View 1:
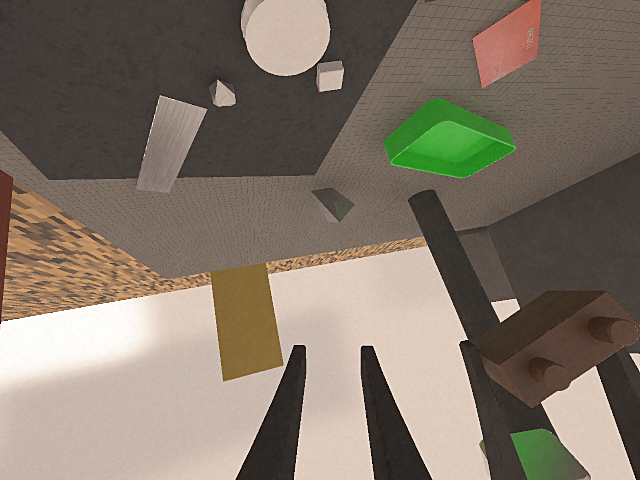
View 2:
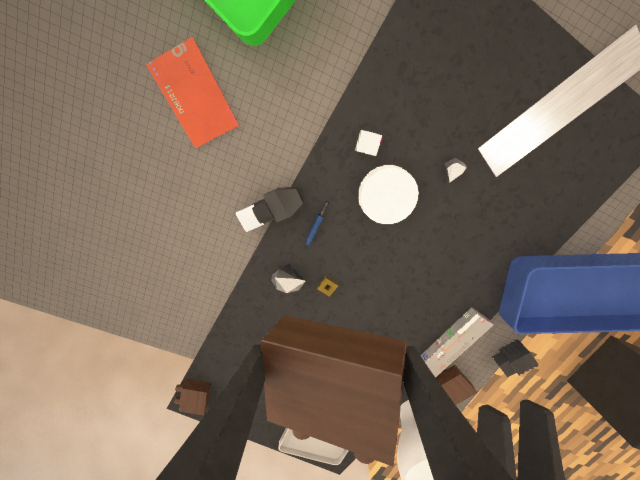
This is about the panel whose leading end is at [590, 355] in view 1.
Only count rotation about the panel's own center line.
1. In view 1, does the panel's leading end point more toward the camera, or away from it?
toward

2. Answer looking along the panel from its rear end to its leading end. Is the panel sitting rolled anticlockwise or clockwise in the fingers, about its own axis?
clockwise

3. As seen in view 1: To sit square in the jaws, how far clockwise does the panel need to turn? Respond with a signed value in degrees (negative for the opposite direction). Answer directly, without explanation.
18.6
